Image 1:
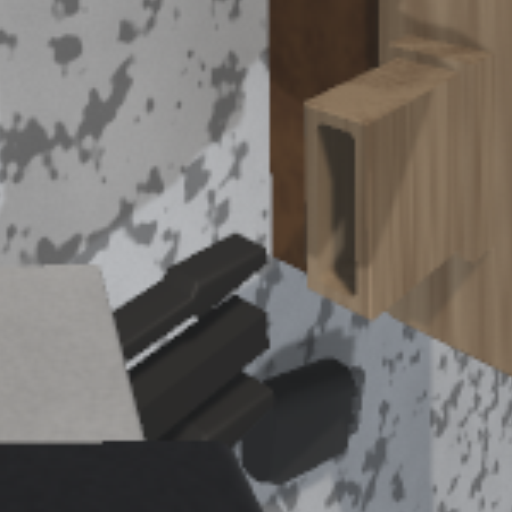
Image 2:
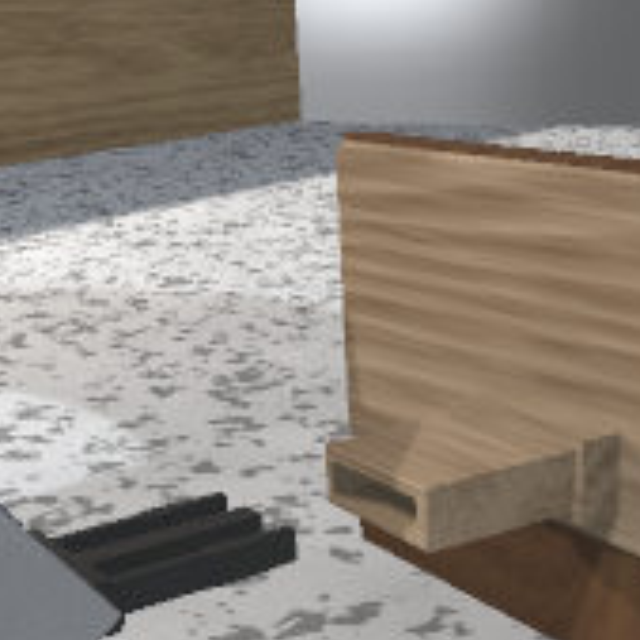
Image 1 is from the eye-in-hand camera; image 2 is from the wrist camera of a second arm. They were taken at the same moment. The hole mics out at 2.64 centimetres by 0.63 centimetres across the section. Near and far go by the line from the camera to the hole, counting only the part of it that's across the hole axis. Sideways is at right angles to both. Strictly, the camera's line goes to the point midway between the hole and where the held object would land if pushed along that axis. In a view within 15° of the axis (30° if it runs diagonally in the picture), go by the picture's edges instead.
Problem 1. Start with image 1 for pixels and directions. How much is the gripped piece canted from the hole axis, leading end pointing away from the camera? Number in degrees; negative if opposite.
-3
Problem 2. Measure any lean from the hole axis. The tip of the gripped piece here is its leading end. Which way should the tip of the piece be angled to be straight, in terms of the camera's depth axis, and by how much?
Away from the camera, 3°
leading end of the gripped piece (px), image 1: [253, 318]
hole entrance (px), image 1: [336, 209]
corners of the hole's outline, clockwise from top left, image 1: [316, 121], [354, 133], [356, 300], [318, 281]
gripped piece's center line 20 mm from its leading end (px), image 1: [153, 395]
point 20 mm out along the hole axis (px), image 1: [259, 258]
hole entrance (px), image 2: [372, 496]
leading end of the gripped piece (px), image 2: [256, 525]
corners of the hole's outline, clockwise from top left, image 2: [331, 459], [416, 499], [417, 535], [333, 493]
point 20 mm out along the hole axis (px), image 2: [268, 522]
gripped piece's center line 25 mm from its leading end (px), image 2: [110, 567]
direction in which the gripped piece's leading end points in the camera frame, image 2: [0.81, -0.27, 0.52]
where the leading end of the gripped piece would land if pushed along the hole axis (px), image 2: [390, 491]
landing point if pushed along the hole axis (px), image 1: [350, 250]
